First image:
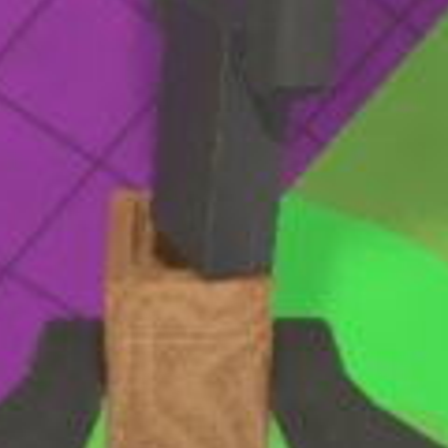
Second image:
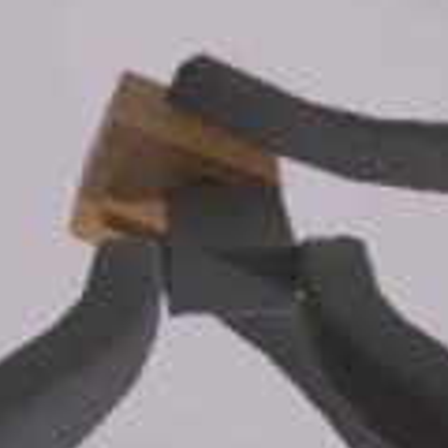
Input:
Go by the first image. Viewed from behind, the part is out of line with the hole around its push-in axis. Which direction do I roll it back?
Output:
Clockwise
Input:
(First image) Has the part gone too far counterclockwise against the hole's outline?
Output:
Yes
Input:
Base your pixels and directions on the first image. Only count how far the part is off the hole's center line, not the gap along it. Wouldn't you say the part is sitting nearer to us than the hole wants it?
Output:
Yes
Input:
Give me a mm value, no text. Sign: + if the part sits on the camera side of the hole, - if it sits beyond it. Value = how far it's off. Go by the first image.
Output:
5.5
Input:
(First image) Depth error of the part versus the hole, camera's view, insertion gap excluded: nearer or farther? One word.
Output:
nearer
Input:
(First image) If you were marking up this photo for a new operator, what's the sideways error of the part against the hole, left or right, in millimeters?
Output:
Right, 2.3 mm
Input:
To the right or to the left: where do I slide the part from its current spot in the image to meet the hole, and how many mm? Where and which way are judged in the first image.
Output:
To the left, 2.3 mm
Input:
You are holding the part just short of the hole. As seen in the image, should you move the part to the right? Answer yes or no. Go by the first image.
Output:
No
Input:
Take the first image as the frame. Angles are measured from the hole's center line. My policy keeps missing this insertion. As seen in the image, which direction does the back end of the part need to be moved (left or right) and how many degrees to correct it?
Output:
Left, 4 degrees
